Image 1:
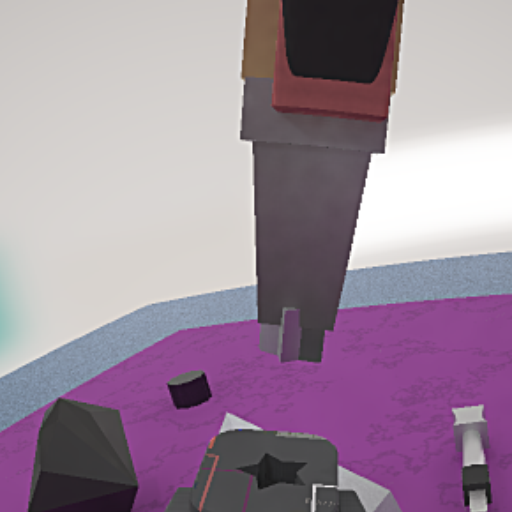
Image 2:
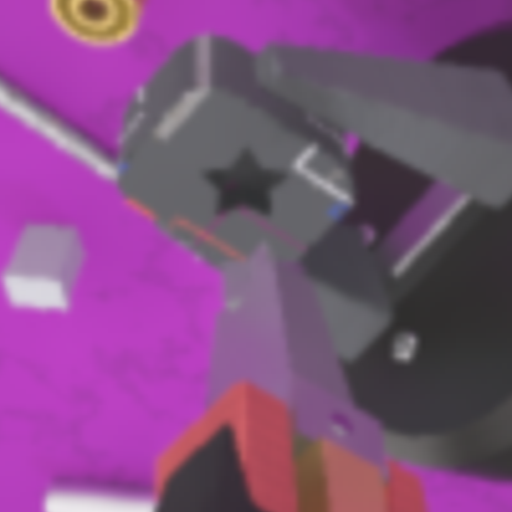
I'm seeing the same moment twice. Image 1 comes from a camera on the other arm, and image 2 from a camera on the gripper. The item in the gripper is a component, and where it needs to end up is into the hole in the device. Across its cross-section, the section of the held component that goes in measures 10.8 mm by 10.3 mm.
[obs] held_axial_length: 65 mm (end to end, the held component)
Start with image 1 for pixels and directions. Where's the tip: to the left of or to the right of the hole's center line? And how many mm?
Right, 2.2 mm
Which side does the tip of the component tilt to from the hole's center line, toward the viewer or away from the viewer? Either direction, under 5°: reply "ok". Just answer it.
ok
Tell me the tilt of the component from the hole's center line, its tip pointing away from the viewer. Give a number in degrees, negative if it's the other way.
-1
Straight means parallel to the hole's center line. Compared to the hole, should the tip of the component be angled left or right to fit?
Right.
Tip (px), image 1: [293, 353]
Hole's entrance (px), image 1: [274, 471]
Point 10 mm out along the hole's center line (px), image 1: [277, 421]
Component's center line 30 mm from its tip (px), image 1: [311, 168]
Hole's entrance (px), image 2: [245, 185]
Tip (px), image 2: [261, 273]
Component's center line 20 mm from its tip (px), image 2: [270, 372]
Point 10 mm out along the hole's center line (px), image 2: [247, 226]
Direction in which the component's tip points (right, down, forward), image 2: [-0.02, -0.46, 0.89]
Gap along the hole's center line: 22.4 mm
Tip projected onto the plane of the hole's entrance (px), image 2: [255, 176]
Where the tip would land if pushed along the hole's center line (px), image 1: [286, 472]
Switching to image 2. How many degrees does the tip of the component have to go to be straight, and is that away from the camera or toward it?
2°, toward the camera
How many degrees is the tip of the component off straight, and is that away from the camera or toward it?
2°, away from the camera
